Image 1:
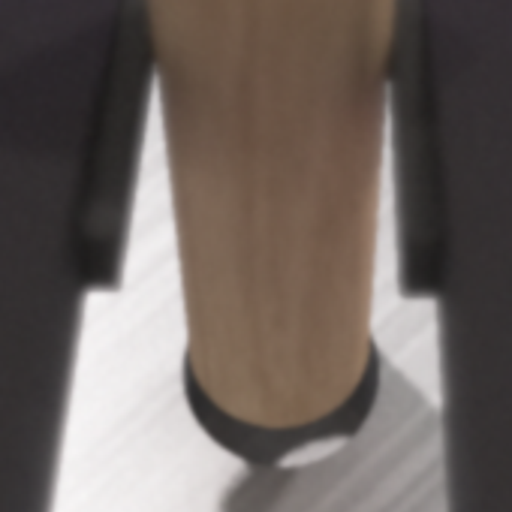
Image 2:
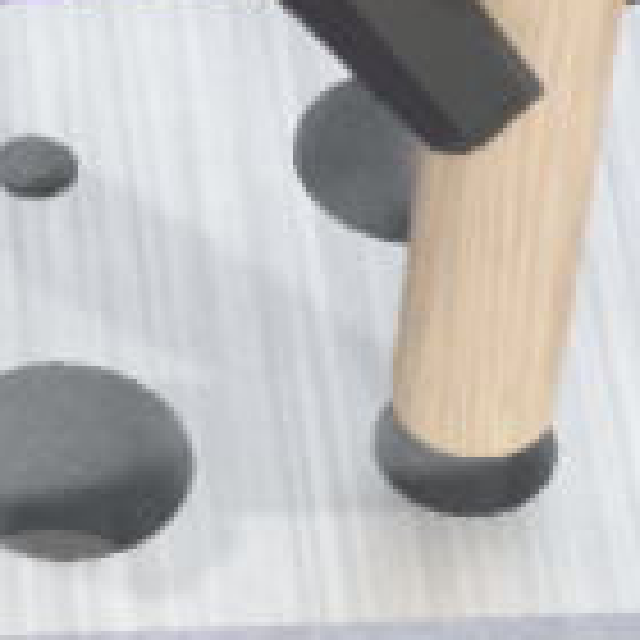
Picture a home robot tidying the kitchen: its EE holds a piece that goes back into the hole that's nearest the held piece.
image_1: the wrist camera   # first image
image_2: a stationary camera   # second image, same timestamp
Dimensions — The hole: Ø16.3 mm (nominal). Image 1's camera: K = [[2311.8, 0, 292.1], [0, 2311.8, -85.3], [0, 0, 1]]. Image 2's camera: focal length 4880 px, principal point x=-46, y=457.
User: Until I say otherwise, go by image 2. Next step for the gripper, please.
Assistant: It's lined up and straight, so slide it straight in.
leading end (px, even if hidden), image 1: x=278, y=342
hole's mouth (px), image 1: x=281, y=369
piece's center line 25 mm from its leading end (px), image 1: x=275, y=213
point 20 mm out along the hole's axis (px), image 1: x=279, y=274
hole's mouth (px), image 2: x=464, y=445
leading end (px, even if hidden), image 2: x=472, y=399
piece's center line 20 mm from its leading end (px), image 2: x=496, y=241
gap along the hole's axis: 6.1 mm
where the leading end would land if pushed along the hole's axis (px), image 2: x=465, y=444
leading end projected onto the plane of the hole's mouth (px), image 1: x=279, y=369
